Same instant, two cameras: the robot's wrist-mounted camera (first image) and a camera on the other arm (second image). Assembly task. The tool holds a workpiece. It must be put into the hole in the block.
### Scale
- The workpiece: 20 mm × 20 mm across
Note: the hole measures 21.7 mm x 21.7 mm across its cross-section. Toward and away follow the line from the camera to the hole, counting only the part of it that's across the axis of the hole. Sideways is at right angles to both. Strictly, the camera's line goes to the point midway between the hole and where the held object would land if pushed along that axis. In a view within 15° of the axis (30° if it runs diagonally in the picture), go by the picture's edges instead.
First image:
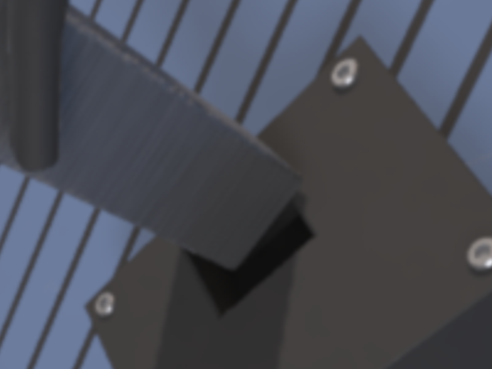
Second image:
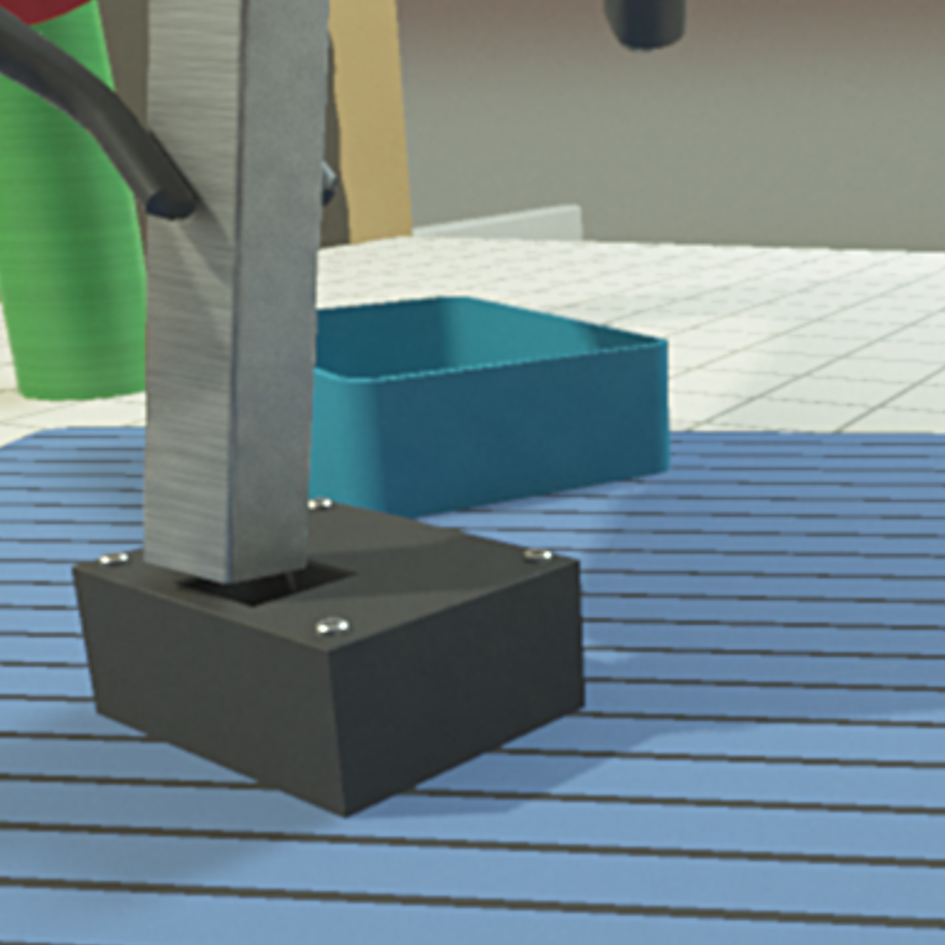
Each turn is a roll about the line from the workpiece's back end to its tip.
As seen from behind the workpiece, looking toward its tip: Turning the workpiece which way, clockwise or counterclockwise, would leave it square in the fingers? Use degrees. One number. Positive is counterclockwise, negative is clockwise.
-11
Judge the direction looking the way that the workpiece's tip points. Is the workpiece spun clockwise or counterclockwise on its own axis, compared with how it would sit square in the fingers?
Counterclockwise
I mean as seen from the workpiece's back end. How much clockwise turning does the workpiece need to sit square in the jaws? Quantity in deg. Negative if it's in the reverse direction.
11
